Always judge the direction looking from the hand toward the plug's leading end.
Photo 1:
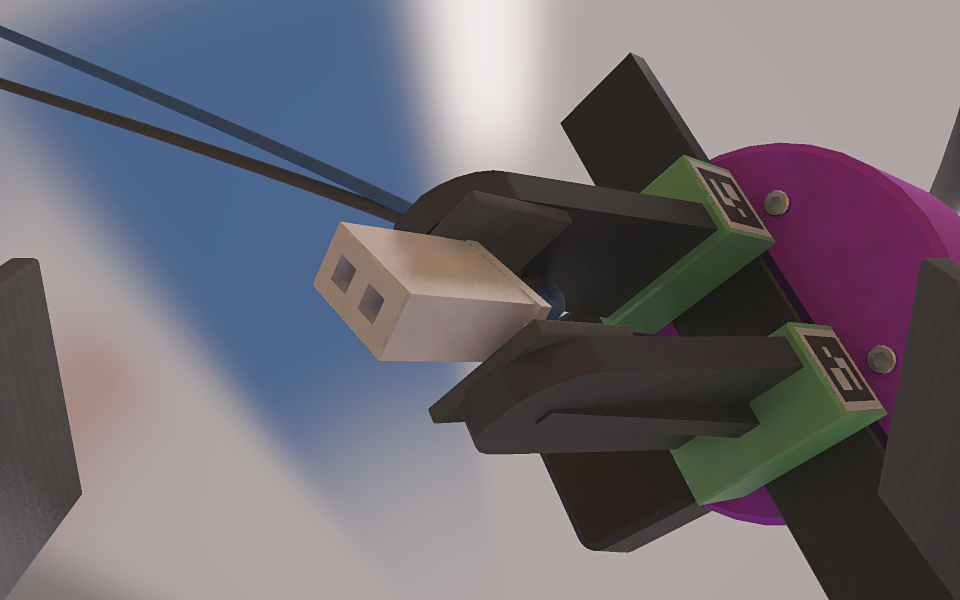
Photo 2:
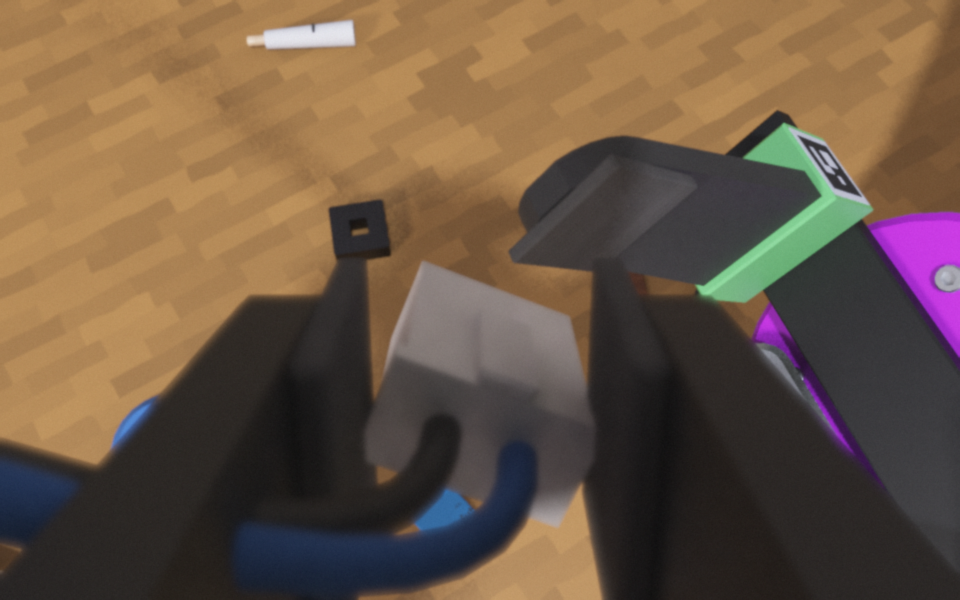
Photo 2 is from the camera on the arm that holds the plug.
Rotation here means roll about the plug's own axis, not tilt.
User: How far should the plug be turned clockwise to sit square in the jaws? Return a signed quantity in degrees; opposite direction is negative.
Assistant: -22
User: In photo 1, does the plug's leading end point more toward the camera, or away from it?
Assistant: toward
